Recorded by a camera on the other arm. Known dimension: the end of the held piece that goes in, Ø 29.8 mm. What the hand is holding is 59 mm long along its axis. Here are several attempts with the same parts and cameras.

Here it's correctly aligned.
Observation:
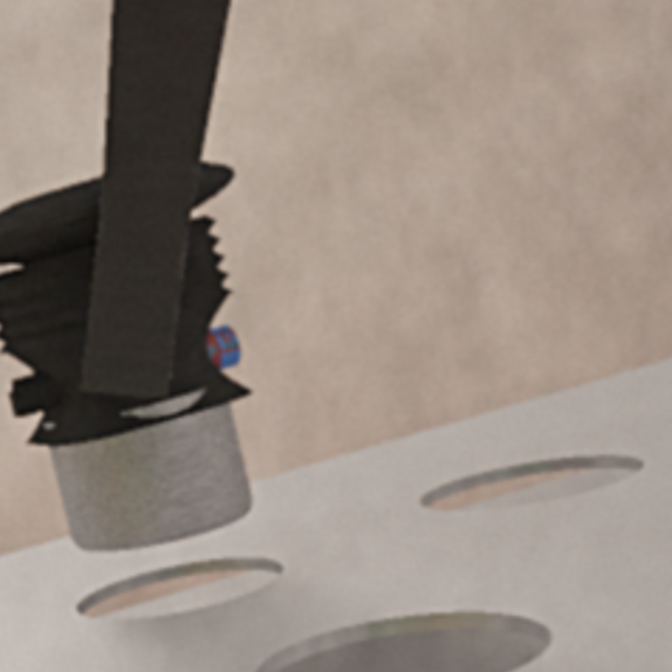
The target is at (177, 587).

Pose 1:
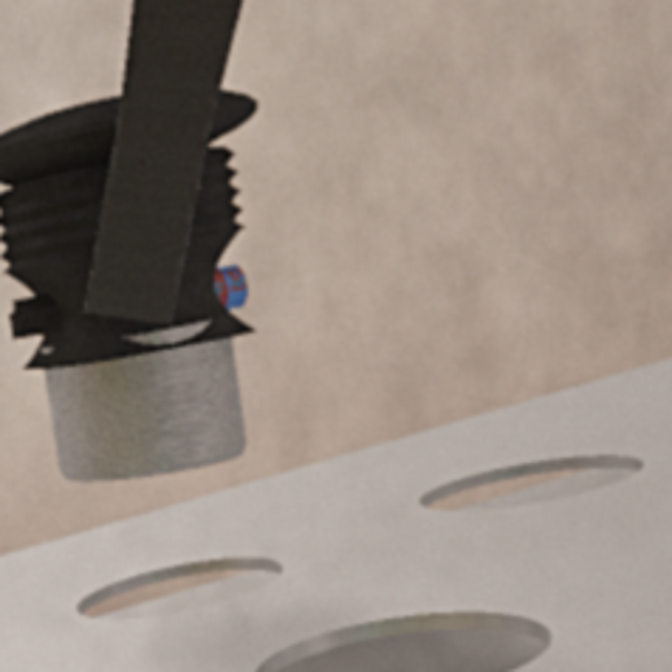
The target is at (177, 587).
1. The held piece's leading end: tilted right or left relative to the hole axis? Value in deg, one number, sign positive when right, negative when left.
-5
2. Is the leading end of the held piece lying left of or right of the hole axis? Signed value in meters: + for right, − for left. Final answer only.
0.0008

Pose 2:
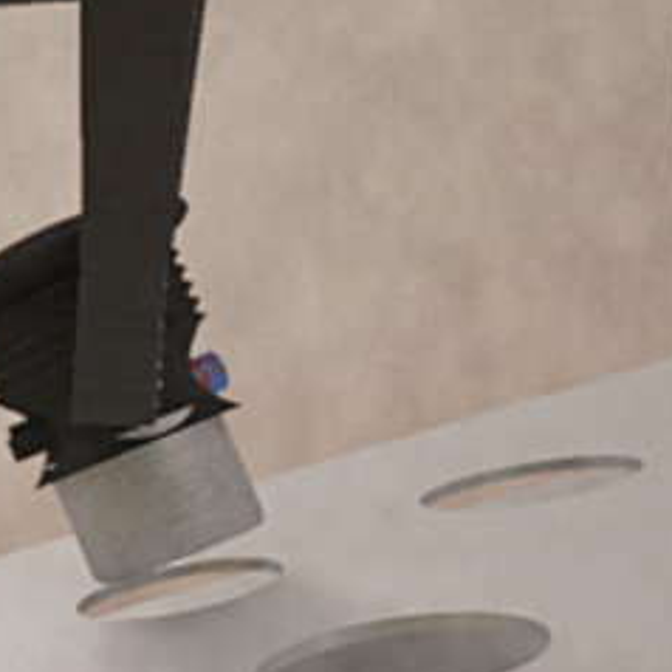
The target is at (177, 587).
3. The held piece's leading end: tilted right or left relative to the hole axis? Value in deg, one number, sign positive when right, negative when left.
9
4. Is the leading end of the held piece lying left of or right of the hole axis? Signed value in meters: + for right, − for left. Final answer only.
0.0018

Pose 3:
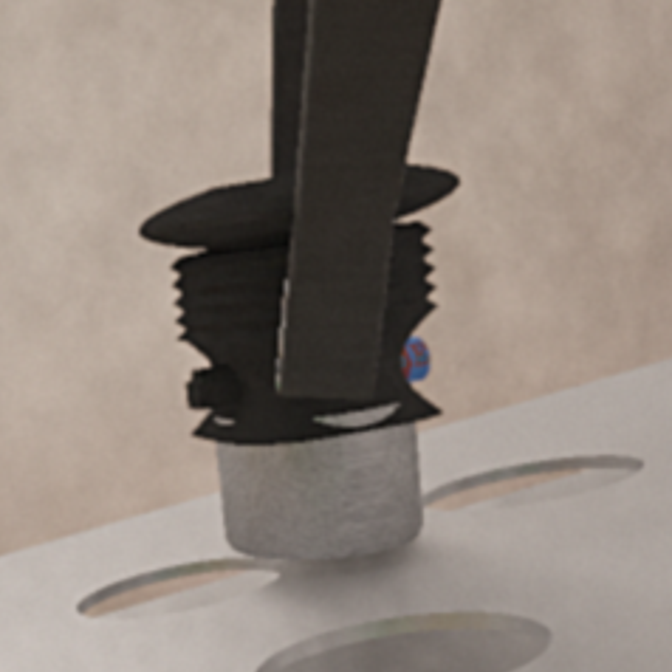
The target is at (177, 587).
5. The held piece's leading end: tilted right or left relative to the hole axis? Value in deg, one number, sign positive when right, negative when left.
-7
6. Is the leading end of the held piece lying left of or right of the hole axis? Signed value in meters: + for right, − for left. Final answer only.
0.0238

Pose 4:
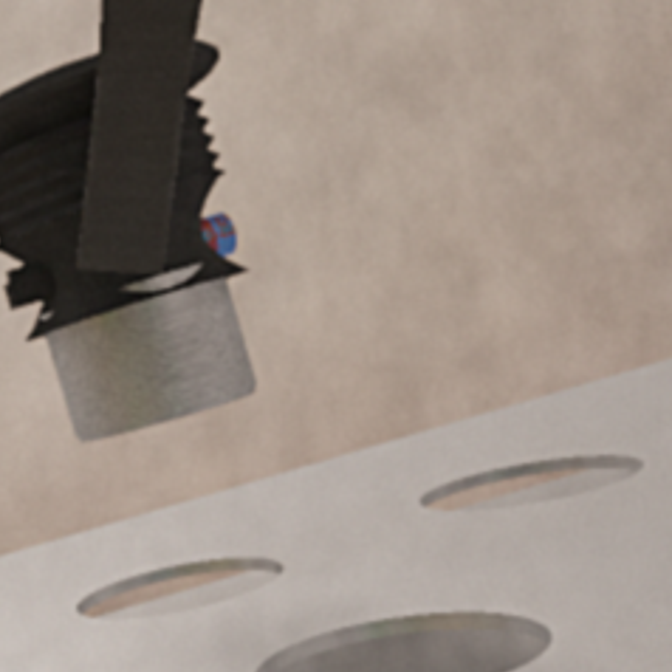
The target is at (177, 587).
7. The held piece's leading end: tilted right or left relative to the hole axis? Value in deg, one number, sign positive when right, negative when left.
3
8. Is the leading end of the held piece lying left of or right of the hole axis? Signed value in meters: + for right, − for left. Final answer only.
0.0047

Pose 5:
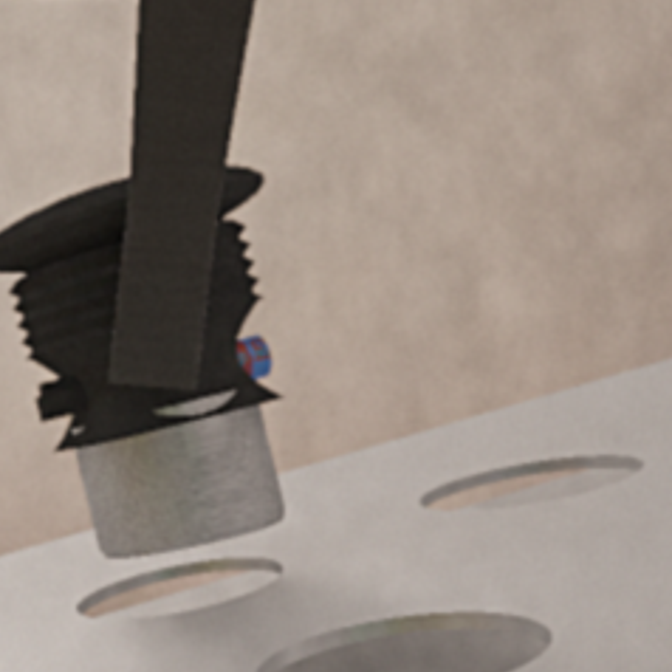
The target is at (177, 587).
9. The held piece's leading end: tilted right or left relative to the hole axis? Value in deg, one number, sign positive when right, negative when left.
0
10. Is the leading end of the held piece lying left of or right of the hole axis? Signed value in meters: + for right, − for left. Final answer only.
0.0042

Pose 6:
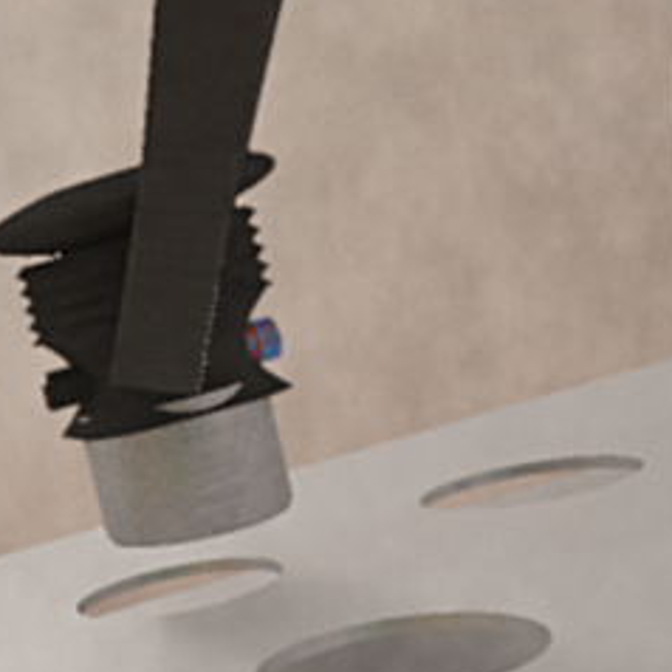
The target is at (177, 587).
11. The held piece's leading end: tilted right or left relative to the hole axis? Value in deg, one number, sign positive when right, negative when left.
0
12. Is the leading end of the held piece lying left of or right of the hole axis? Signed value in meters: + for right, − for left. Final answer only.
0.0059

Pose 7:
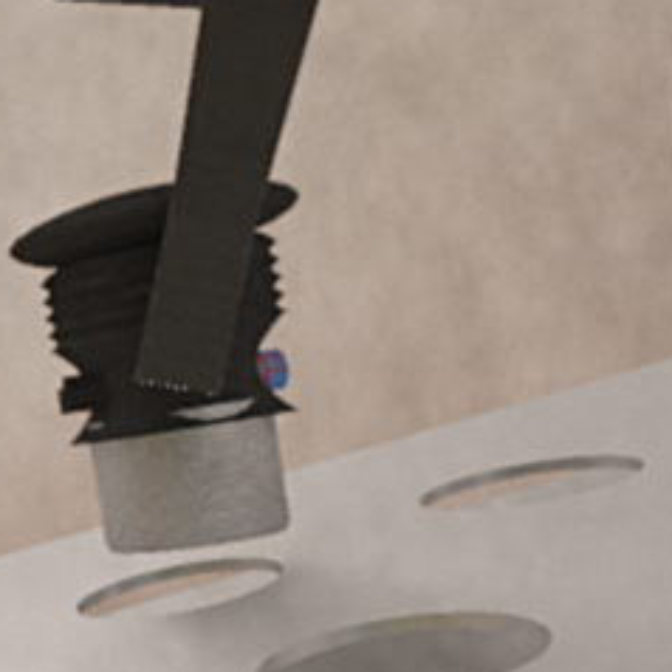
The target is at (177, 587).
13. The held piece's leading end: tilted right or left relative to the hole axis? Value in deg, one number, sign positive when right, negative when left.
-5
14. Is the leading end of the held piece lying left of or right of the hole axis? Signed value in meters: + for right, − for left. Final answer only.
0.0049
